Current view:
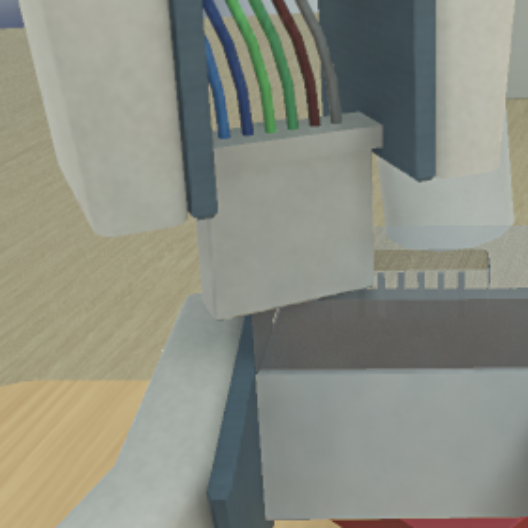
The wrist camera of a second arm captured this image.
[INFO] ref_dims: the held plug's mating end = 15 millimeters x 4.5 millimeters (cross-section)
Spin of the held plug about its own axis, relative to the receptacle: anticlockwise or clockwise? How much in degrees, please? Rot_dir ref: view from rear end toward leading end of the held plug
anticlockwise, 27°
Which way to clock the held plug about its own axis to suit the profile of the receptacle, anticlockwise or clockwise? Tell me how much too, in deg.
clockwise, 27°
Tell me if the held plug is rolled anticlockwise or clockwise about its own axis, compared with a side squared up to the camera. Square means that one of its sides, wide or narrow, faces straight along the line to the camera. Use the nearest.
anticlockwise
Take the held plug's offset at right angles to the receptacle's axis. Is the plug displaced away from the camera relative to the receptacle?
No
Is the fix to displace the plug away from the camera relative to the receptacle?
Yes
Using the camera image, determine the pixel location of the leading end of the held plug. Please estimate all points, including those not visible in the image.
[290, 294]
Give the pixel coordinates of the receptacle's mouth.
[410, 259]
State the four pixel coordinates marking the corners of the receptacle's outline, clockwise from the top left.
[334, 249], [487, 249], [490, 269], [329, 270]
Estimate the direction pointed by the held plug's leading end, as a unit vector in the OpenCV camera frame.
[-0.01, 0.95, 0.32]
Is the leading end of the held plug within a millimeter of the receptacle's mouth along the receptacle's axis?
yes
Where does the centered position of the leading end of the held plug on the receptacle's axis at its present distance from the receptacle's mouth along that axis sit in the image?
[410, 257]
